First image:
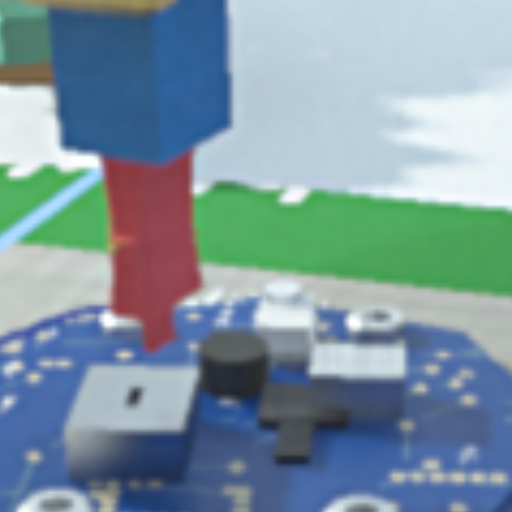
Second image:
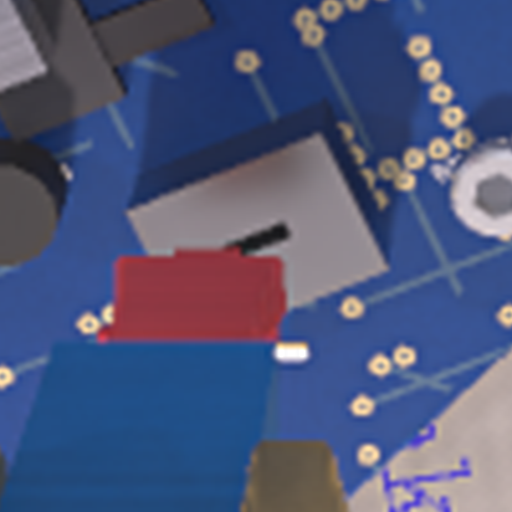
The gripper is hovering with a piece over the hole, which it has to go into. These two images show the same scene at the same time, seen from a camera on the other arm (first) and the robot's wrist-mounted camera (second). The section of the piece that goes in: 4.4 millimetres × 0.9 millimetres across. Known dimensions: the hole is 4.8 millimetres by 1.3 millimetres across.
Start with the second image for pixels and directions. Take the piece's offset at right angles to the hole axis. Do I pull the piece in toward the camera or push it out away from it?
Push it out away from the camera, 0.9 mm.

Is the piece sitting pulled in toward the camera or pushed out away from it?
Pulled in toward the camera, 0.9 mm.

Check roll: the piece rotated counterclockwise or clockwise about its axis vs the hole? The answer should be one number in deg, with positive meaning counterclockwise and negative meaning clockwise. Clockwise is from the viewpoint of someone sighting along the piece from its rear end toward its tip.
-24

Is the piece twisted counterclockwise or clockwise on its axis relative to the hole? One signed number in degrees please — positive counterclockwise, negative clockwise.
-24

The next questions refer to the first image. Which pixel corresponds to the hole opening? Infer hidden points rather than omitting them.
(134, 396)

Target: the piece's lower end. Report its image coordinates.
(160, 345)

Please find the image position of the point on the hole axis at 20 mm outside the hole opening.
(122, 204)

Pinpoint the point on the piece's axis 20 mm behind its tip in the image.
(148, 148)

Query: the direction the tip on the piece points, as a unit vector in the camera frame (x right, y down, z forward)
[0.02, 0.87, 0.49]

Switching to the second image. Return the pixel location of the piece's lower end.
(208, 253)

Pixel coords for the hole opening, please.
(257, 241)

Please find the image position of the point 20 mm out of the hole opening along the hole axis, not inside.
(225, 395)

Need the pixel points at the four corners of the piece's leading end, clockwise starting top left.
(175, 247), (240, 247), (241, 260), (176, 259)

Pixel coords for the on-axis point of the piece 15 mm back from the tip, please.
(181, 371)

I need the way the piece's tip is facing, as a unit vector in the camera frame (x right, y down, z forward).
[-0.02, -0.29, 0.96]

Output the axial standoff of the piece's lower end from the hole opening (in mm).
4.8 mm

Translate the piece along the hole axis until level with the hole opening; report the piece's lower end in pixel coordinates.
(216, 220)

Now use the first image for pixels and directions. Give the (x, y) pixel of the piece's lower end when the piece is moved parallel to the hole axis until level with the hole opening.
(162, 389)
